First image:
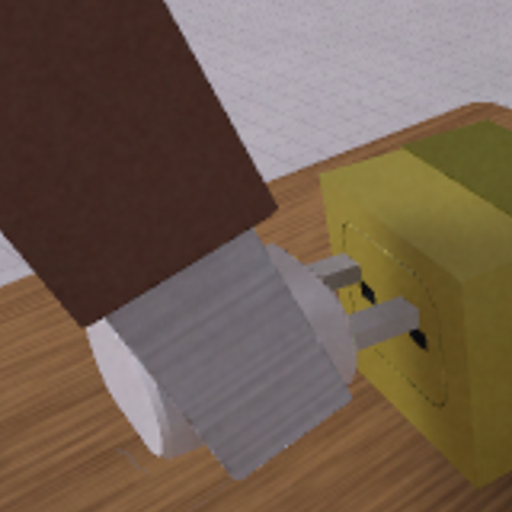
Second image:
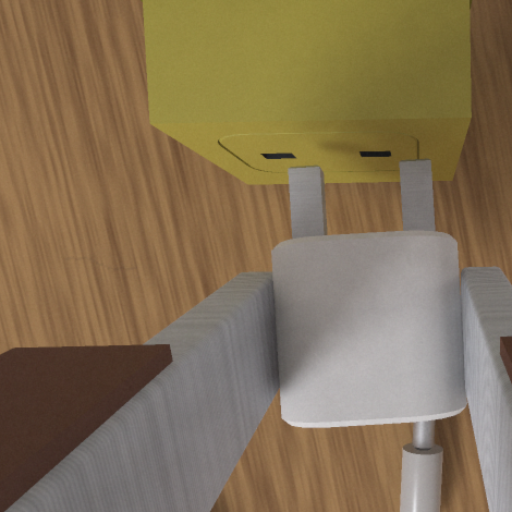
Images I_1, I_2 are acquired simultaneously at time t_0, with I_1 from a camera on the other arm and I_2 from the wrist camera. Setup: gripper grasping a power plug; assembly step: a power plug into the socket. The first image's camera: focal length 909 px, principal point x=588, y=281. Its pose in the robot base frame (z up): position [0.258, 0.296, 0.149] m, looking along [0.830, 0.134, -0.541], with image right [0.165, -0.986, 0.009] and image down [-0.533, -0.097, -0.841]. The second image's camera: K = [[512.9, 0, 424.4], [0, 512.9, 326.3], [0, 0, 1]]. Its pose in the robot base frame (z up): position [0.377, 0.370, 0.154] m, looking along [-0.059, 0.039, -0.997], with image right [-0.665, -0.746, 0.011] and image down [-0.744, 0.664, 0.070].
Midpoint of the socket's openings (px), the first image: x=392, y=314
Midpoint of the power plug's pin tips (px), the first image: x=382, y=287
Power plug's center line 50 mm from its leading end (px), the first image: x=124, y=377
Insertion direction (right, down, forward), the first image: [0.77, -0.34, 0.54]
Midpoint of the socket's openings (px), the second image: x=327, y=155
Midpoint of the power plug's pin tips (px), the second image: x=360, y=164
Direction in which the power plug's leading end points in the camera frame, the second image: [-0.06, -1.00, 0.00]
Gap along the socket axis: 6 mm
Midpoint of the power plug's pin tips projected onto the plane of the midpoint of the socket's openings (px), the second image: x=359, y=135
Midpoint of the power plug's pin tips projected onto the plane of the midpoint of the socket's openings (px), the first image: x=406, y=278
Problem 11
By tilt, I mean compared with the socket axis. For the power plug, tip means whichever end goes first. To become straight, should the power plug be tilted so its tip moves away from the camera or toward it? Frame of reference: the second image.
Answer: It should be tilted so its tip moves toward the camera.
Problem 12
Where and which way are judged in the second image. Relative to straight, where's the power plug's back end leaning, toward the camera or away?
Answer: It's leaning toward the camera.
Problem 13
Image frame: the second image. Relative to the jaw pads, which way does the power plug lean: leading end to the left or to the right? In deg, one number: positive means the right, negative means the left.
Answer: -2
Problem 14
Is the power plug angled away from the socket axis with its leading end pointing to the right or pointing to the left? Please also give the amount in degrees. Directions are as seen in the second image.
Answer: Left, 2°
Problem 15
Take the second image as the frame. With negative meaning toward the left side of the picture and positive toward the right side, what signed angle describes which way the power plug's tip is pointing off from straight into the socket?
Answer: -2°
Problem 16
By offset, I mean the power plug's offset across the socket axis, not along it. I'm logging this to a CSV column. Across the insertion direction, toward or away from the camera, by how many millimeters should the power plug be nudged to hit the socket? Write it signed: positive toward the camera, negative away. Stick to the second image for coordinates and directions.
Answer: -15
